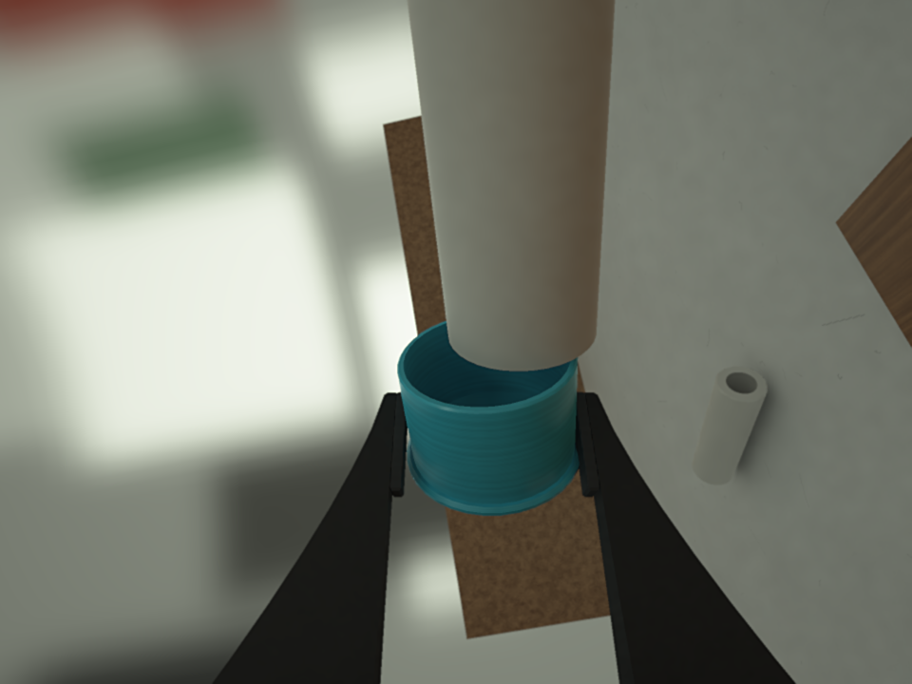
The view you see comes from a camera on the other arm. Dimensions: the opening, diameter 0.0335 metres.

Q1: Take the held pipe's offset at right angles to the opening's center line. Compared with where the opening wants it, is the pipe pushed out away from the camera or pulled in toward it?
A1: Pushed out

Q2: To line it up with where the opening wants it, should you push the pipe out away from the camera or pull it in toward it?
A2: Pull in

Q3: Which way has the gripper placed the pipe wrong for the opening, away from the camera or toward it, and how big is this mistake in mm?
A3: Away from the camera, 7.3 mm.

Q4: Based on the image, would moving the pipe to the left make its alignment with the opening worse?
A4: No
